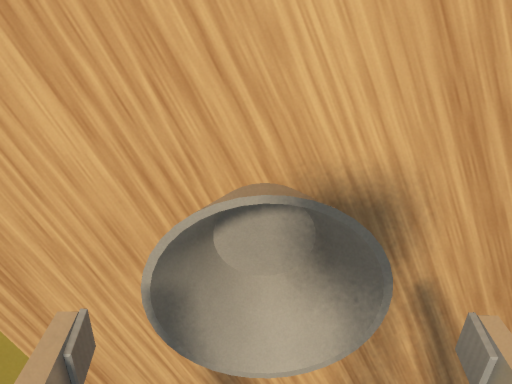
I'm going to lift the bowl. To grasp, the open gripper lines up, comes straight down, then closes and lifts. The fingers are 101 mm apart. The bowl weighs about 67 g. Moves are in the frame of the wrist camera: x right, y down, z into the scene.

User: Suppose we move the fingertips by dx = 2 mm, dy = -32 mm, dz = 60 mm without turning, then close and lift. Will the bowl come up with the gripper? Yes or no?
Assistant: Yes

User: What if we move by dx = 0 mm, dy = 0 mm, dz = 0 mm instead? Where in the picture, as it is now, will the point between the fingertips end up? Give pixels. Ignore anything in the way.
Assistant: (278, 328)

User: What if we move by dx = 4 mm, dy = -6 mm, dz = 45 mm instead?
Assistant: (283, 277)
